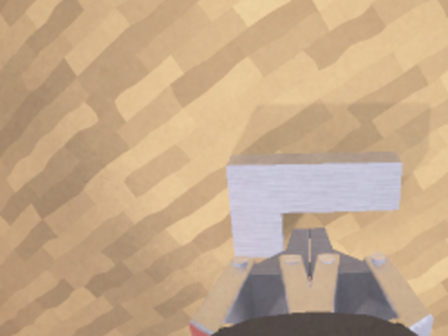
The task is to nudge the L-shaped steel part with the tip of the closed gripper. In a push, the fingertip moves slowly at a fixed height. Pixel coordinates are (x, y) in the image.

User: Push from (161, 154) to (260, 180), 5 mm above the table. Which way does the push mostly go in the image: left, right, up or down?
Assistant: right

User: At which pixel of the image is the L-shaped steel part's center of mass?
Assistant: (300, 193)

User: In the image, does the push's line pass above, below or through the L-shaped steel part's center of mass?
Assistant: Through it

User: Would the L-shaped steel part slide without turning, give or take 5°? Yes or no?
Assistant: Yes
